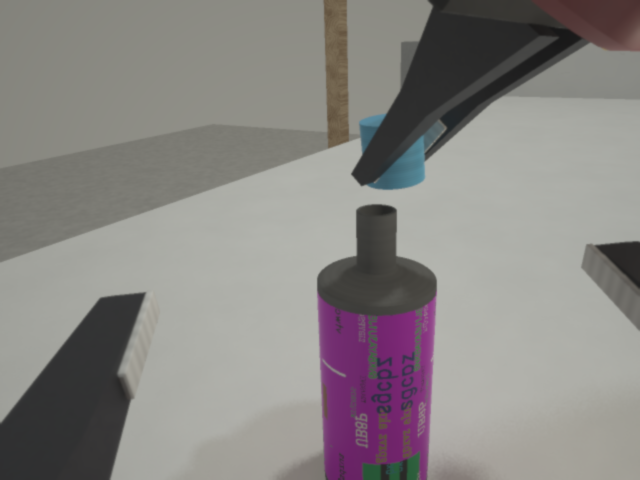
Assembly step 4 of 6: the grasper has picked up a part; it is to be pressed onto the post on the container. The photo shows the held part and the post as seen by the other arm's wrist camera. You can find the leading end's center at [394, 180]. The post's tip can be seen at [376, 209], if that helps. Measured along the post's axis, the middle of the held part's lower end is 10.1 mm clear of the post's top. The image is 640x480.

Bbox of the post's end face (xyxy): [356, 203, 397, 216]
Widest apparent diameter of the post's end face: 41 px
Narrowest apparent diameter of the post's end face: 13 px
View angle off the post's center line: 72°
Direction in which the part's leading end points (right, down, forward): [0.13, 0.91, 0.40]
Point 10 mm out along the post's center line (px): [376, 178]
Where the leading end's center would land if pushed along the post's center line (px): [394, 212]
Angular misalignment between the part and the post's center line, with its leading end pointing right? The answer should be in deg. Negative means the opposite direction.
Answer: 5
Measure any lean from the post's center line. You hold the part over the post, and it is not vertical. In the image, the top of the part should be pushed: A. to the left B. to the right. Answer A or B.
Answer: B
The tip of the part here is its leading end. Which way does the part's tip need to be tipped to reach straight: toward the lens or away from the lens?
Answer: Toward the lens, by 3°.
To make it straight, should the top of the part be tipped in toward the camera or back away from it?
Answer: It should be tipped 3 degrees back away from the camera.
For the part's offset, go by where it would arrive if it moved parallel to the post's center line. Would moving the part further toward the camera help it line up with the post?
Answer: No
